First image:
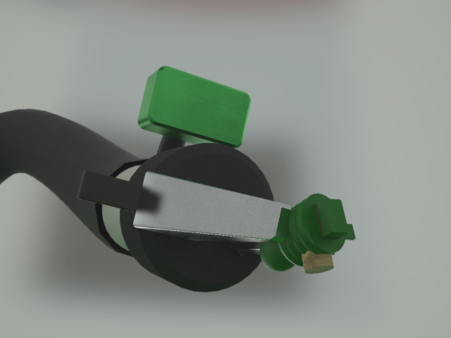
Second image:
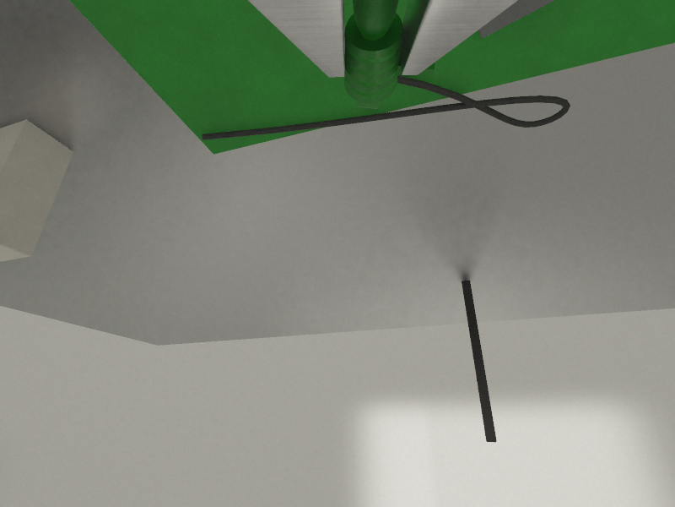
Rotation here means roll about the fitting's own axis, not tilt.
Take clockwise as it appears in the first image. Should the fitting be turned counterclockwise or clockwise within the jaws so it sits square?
Clockwise
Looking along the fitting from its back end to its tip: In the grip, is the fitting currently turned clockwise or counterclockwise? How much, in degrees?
Clockwise, 11 degrees
